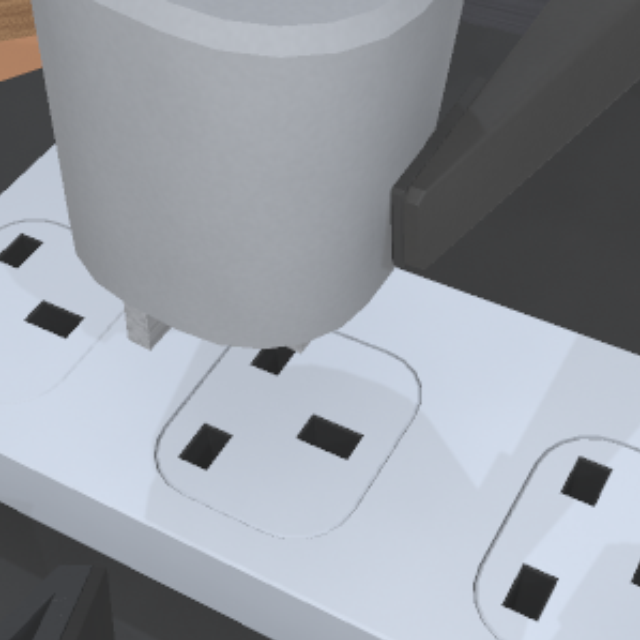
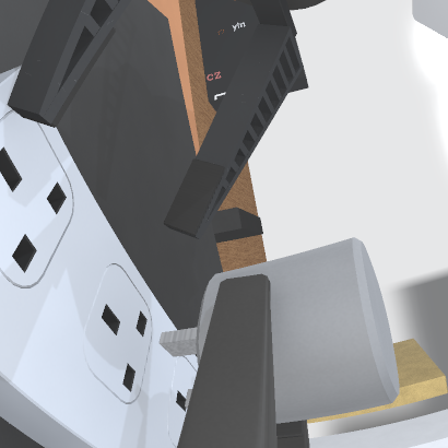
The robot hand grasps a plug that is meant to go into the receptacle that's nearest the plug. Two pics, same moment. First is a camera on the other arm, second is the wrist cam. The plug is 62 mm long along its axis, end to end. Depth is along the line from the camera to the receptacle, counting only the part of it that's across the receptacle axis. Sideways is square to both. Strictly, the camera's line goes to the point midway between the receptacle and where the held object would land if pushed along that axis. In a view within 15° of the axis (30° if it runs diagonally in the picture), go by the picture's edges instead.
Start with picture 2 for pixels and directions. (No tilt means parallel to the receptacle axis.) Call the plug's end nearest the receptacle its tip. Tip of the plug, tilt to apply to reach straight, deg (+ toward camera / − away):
8°
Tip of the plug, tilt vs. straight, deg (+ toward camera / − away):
-8°
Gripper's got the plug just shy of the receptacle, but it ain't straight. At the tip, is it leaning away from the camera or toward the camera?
Away
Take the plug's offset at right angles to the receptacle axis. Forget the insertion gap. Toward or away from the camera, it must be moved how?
Toward the camera
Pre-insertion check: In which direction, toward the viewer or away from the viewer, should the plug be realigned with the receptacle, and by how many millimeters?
Toward the viewer, 5.3 mm
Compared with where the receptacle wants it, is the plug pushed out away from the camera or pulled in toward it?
Pushed out
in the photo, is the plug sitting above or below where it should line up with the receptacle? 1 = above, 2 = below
2
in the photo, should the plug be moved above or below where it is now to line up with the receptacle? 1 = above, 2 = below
1
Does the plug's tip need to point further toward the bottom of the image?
No
